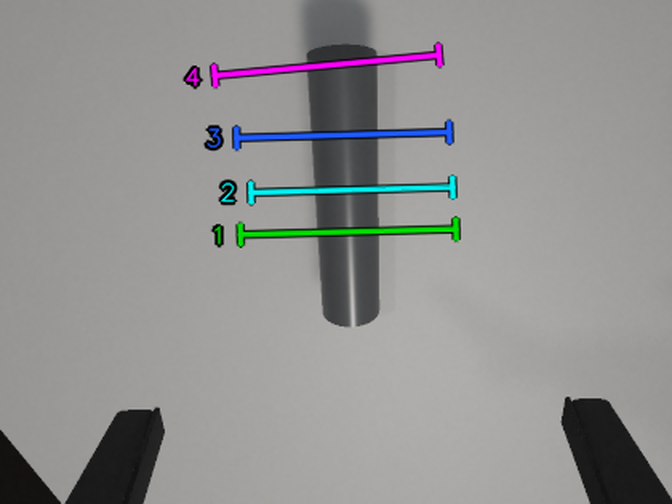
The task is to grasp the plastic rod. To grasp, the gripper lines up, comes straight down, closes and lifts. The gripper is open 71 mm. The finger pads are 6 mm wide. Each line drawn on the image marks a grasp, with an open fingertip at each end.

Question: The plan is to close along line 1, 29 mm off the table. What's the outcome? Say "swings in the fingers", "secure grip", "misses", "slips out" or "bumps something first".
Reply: misses
